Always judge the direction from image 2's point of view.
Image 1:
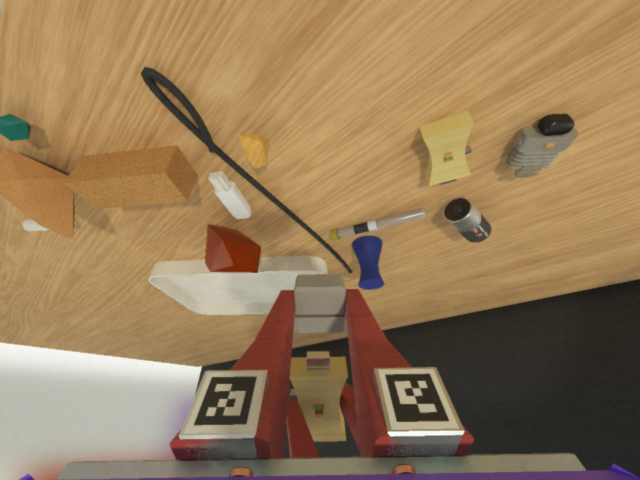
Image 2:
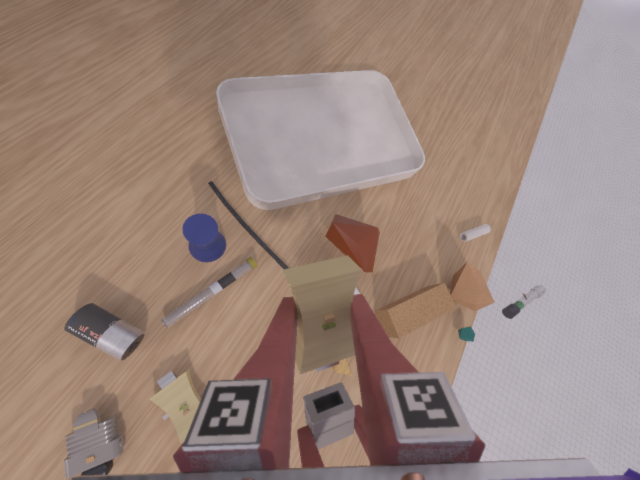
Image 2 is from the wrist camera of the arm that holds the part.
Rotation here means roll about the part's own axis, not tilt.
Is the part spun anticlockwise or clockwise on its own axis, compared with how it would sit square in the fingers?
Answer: anticlockwise
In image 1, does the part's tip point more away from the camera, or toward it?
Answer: toward
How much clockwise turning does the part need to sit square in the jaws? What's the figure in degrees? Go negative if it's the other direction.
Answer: 20
